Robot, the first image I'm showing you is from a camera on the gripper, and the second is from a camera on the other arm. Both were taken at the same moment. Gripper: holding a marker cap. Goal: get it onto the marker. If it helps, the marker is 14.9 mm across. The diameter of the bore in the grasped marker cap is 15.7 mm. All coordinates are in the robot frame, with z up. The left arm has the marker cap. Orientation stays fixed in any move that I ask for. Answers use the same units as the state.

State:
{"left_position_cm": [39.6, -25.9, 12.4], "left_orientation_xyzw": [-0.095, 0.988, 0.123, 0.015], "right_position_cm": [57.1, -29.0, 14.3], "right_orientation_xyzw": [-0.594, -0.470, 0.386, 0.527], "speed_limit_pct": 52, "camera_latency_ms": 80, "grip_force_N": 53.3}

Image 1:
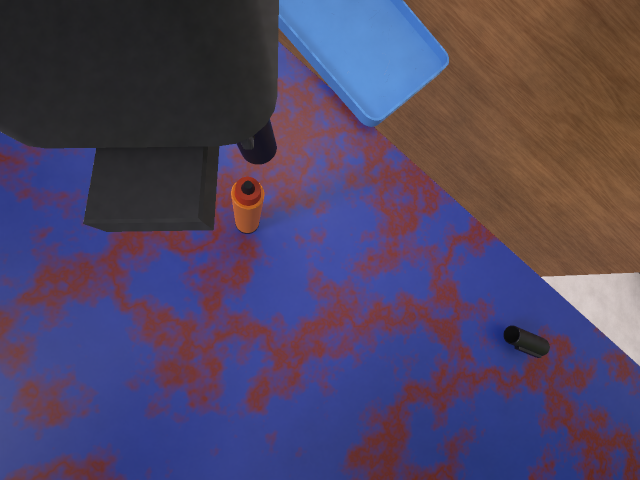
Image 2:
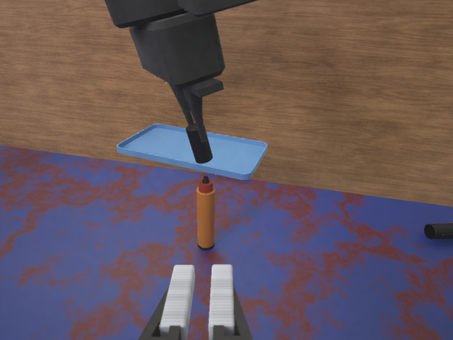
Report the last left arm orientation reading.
[-0.095, 0.988, 0.123, 0.015]
